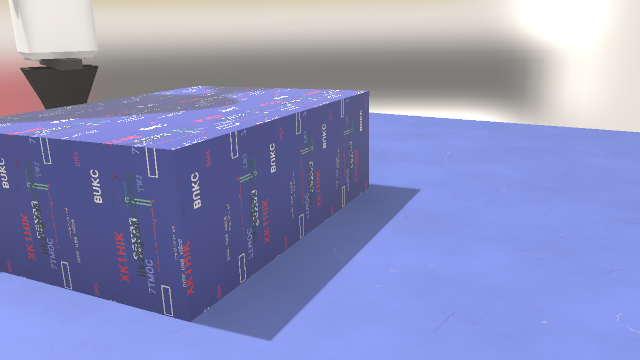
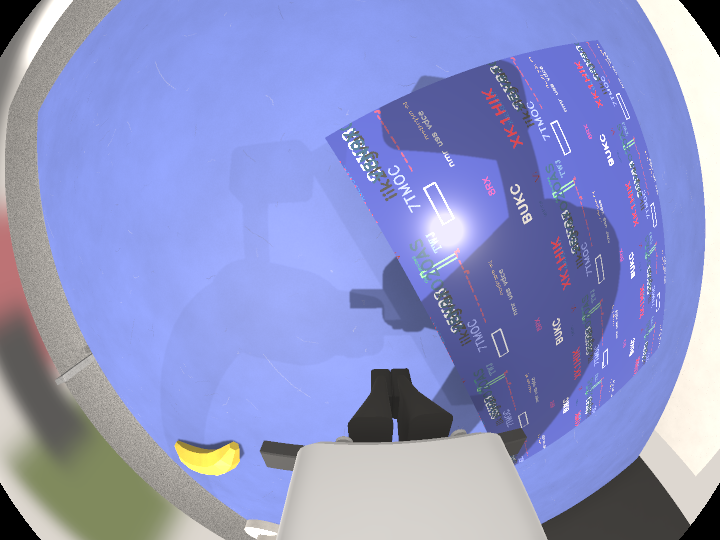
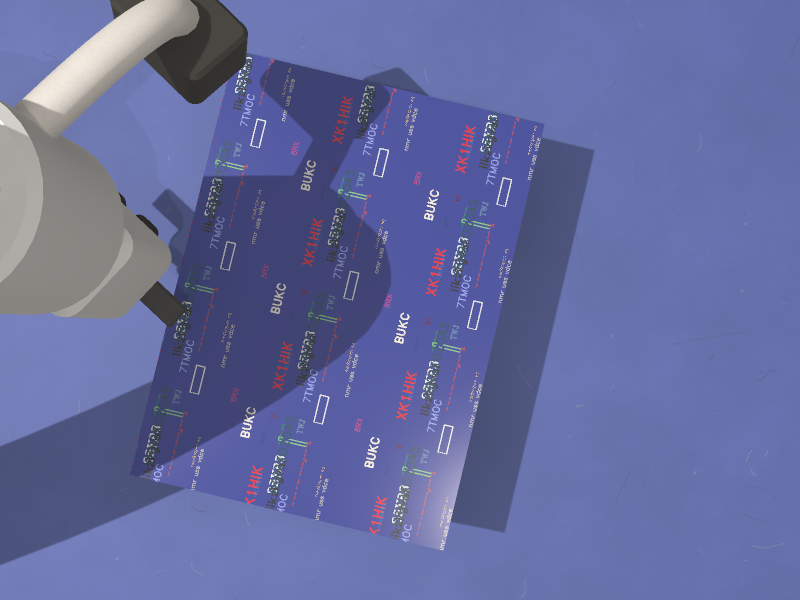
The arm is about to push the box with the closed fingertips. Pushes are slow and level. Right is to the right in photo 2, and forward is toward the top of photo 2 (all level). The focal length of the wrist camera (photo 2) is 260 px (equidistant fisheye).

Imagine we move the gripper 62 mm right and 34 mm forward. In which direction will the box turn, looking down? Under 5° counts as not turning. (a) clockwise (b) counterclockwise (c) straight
c
